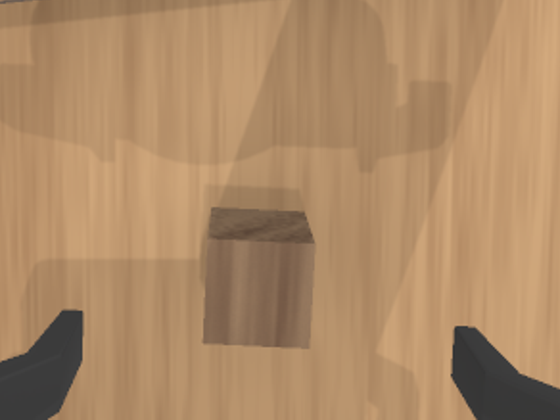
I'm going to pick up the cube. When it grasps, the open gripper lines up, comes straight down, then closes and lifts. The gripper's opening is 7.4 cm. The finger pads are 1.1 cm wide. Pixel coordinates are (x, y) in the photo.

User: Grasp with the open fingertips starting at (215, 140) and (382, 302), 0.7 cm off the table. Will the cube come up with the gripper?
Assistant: No.
